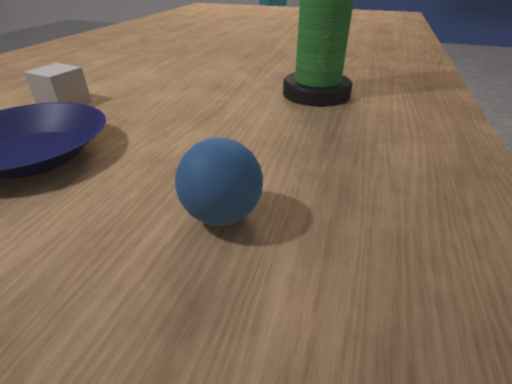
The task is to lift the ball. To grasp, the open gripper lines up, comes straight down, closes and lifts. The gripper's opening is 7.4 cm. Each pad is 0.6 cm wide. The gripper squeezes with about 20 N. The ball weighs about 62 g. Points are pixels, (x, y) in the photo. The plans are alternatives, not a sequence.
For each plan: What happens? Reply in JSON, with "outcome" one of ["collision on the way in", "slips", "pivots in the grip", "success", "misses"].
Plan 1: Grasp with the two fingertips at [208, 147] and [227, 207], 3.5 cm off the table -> {"outcome": "success"}
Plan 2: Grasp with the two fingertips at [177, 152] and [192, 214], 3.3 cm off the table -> {"outcome": "slips"}
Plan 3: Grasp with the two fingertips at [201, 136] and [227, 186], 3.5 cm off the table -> {"outcome": "collision on the way in"}
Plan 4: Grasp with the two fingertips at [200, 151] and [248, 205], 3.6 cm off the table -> {"outcome": "success"}
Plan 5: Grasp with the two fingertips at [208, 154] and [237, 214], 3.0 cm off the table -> {"outcome": "success"}
